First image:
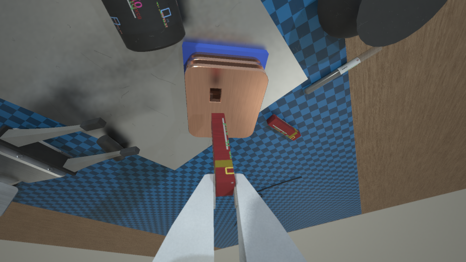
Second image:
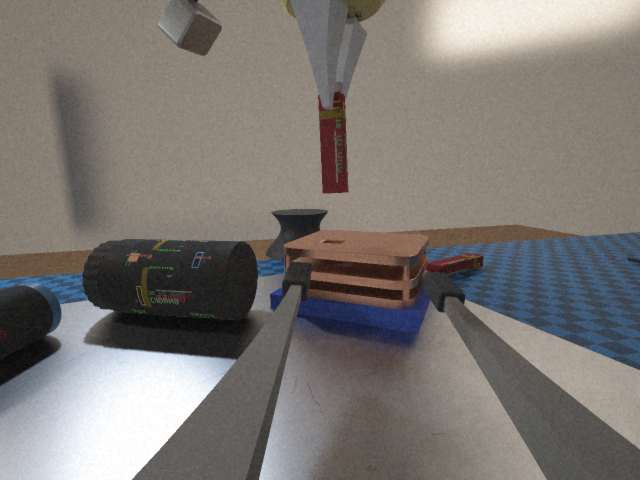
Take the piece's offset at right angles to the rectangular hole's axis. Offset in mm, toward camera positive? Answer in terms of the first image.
-2.5 mm
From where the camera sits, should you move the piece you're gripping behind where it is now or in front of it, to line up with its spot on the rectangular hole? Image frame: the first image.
In front
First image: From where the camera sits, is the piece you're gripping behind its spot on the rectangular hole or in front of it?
Behind
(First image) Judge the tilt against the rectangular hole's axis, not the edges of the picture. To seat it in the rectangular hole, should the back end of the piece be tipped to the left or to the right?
left
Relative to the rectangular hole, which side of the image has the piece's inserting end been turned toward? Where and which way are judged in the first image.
Left
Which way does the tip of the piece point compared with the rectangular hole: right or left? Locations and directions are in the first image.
Left
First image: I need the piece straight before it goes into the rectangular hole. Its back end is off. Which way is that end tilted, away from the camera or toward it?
Toward the camera.
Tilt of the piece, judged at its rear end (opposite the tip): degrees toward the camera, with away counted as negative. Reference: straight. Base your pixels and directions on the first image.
3°
